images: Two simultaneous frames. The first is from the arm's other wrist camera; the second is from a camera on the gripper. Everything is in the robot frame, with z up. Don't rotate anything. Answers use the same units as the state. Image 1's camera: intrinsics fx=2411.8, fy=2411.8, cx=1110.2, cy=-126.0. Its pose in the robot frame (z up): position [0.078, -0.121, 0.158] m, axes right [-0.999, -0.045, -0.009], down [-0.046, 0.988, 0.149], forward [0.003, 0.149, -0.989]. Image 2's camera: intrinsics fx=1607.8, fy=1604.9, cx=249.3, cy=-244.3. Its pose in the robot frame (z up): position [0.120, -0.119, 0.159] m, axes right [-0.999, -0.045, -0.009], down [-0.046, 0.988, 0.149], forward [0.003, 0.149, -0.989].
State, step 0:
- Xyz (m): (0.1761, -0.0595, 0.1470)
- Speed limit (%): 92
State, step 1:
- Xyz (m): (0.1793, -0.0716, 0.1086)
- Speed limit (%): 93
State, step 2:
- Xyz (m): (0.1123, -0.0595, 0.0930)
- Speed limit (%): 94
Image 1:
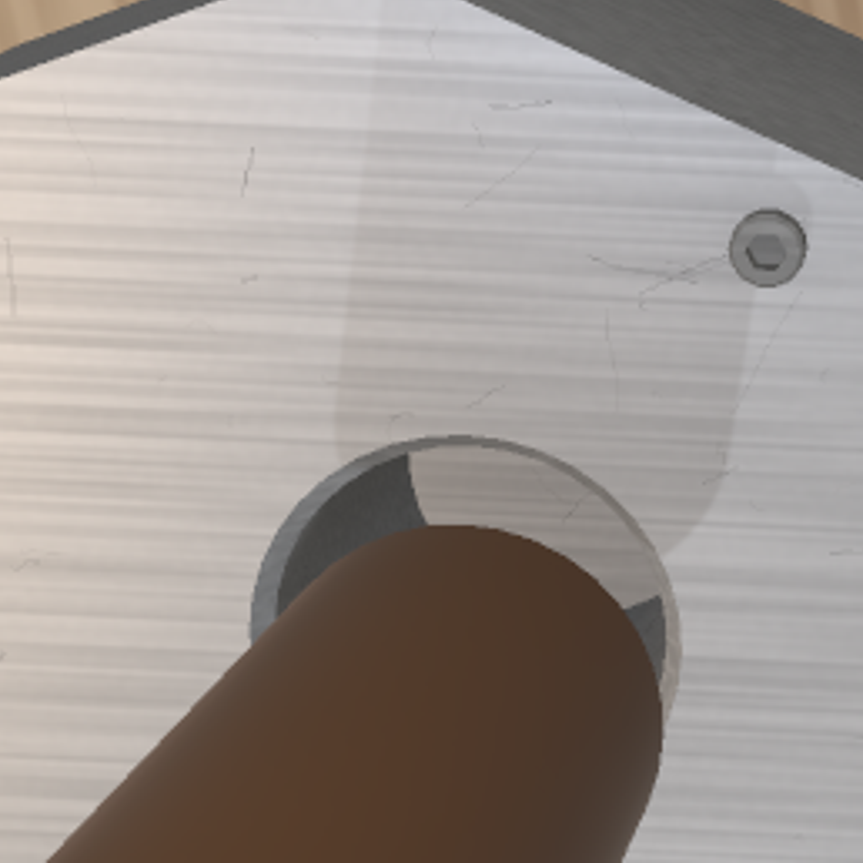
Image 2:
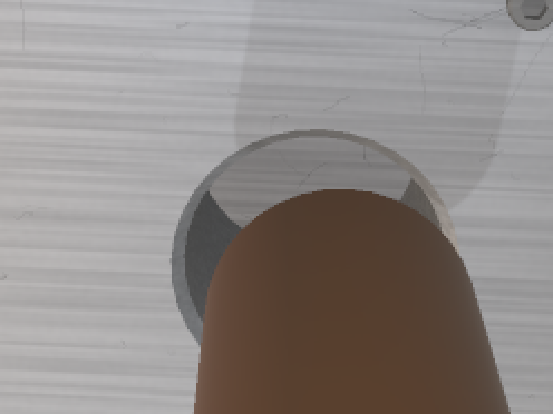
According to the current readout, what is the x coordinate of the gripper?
0.1123

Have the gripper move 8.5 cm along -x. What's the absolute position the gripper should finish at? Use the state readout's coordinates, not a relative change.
(0.0273, -0.0595, 0.0930)

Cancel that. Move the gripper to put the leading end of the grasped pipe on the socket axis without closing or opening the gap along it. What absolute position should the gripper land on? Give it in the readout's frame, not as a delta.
(0.1142, -0.0602, 0.0930)
